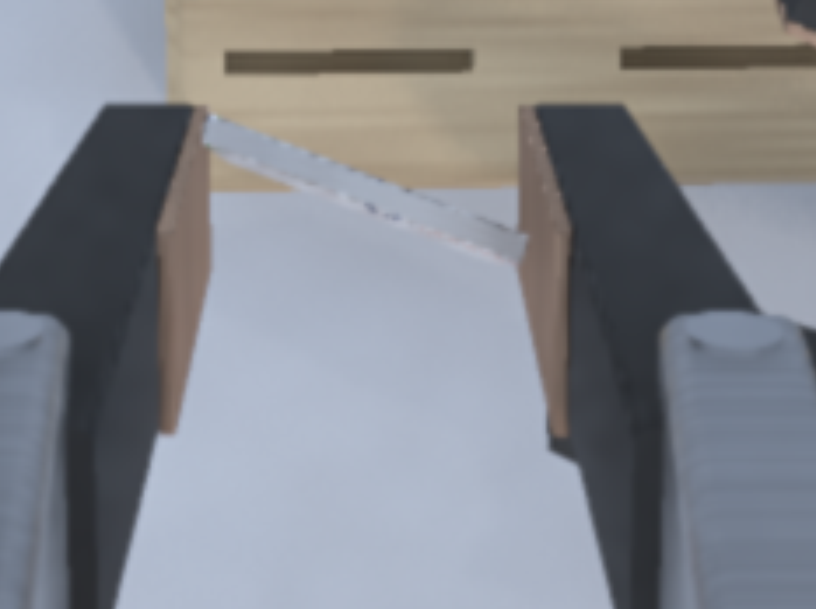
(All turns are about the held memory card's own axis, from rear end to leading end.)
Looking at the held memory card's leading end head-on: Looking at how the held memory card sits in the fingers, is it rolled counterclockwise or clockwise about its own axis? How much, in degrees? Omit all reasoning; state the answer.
Counterclockwise, 21°
